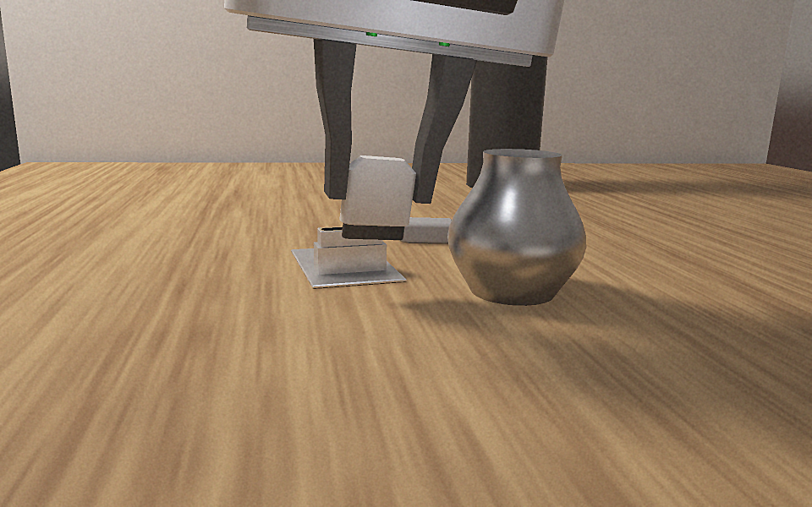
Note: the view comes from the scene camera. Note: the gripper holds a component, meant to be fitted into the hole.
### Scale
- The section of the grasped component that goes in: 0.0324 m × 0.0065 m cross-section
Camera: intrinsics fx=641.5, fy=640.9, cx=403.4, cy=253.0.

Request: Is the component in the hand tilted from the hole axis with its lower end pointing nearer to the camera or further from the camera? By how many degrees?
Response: further, 4°
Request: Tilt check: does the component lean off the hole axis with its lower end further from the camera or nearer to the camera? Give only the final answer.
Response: further
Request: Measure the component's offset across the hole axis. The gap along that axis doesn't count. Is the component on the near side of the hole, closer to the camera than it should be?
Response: Yes
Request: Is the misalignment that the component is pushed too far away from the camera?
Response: No
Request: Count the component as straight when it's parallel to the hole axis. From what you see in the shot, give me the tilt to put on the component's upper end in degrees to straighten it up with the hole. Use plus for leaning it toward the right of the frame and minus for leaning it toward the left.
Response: -6°
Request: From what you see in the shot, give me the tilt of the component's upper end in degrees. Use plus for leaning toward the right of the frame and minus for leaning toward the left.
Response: 6°
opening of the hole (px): x=350, y=228
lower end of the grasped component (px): x=372, y=237
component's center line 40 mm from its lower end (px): x=382, y=161
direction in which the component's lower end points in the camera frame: [-0.13, 0.94, 0.33]
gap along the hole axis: 4.3 mm
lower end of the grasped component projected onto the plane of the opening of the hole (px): x=372, y=245
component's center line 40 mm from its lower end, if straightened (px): x=373, y=159
